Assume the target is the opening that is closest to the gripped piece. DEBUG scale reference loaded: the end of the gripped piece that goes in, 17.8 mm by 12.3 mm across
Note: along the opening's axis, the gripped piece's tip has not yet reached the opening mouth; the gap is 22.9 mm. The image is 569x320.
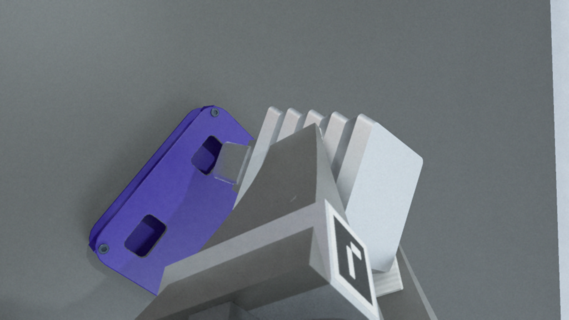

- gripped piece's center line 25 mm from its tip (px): (262, 171)
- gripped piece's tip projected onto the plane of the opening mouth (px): (206, 159)
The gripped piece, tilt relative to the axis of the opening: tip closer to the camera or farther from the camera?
closer
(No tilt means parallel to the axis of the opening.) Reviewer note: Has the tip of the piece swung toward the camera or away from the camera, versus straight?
The tip has swung 10.0° toward the camera.
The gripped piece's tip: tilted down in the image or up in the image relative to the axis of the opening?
up
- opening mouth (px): (209, 155)
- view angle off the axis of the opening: 24.8°
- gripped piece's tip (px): (227, 162)
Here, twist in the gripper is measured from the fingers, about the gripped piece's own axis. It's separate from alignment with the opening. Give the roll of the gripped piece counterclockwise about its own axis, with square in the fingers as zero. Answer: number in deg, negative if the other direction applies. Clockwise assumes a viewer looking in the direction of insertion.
20.0
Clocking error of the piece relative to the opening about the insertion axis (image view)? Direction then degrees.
CCW 19.8 deg
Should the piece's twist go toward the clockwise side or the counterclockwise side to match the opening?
clockwise
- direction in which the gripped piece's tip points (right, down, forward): [-0.70, -0.15, 0.70]
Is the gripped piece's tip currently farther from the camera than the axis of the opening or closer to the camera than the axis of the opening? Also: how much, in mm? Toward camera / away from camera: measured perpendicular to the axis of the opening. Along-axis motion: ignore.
1 mm closer
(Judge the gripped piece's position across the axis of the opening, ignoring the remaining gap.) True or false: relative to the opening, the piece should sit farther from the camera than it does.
True
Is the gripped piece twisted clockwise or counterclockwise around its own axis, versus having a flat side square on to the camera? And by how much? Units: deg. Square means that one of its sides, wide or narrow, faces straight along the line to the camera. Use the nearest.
6.1° clockwise
